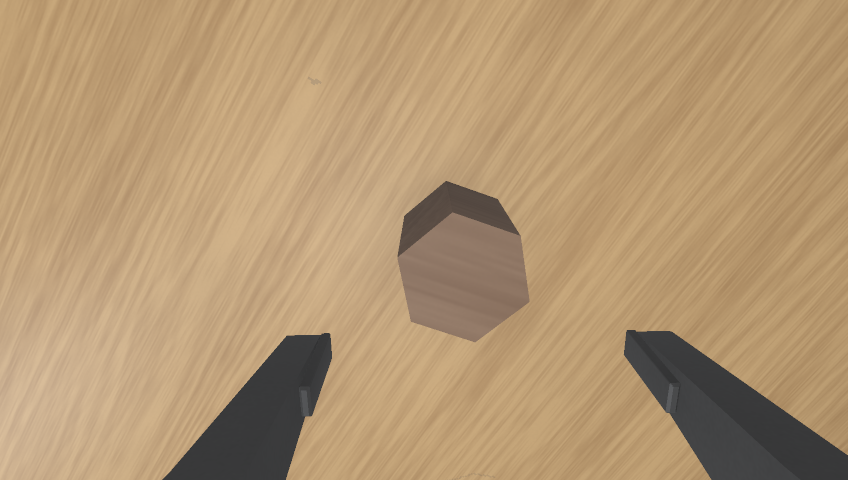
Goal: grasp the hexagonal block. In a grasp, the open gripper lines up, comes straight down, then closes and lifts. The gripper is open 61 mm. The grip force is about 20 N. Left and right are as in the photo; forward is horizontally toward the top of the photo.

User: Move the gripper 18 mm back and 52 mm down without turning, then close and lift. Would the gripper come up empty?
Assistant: Yes

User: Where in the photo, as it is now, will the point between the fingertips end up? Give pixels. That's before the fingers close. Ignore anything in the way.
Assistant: (461, 313)

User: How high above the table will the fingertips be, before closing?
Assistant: 24 mm

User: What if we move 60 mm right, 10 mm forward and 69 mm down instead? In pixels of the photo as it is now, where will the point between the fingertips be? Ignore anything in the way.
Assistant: (639, 216)
